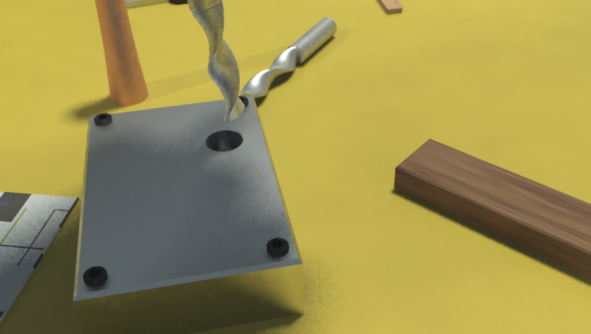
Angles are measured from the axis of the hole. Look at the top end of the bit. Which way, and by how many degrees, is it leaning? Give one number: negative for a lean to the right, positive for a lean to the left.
+7°
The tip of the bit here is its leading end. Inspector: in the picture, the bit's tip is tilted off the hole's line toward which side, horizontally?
Right
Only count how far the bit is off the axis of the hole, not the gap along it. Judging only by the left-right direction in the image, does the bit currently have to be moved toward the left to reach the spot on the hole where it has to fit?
Yes
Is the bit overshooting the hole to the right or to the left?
right
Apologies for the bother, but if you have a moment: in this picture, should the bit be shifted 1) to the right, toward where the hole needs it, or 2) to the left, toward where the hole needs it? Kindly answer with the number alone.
2
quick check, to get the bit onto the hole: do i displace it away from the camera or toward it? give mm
toward the camera, 2.6 mm
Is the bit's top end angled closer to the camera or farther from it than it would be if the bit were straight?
It's angled closer to the camera.
